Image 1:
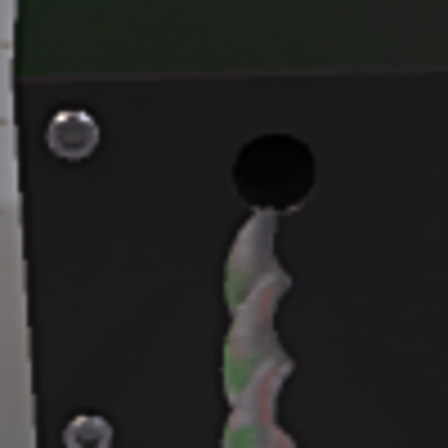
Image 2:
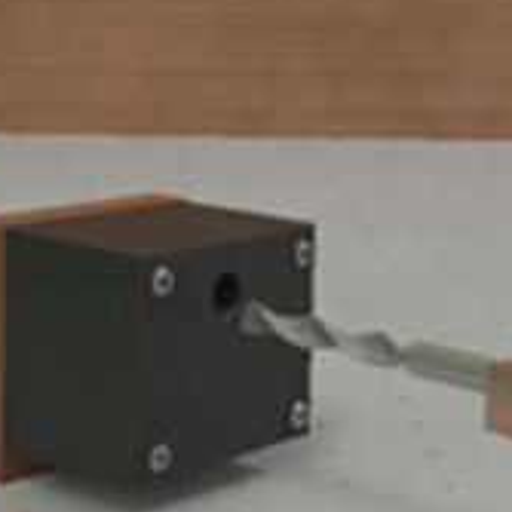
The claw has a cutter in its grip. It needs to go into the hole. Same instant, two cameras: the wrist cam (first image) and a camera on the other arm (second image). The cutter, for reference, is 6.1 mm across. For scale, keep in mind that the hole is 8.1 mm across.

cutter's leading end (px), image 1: (258, 235)
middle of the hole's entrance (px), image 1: (274, 174)
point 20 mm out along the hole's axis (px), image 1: (291, 270)
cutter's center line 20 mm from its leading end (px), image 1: (258, 338)
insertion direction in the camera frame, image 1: [-0.07, -0.57, 0.82]
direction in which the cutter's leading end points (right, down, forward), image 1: [0.00, -0.57, 0.82]
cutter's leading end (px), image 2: (248, 316)
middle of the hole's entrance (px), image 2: (227, 293)
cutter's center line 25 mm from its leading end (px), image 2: (350, 341)
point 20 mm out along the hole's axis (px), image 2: (310, 311)
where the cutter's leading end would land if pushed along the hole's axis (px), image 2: (219, 309)
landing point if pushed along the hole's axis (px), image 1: (253, 202)
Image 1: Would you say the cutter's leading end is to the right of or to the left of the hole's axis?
left
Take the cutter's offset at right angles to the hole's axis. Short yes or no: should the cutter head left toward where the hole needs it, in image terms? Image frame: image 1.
No
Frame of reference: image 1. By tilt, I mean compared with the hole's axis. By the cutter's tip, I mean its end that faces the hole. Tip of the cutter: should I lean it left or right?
Left.
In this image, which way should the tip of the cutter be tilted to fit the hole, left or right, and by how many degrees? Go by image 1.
Left, 4 degrees
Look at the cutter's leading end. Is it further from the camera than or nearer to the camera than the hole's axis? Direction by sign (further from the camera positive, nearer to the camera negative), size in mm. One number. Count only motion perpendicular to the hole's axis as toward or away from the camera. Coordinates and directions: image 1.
2.5
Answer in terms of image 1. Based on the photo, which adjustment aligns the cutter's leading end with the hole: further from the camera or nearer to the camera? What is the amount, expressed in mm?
nearer, 2.5 mm
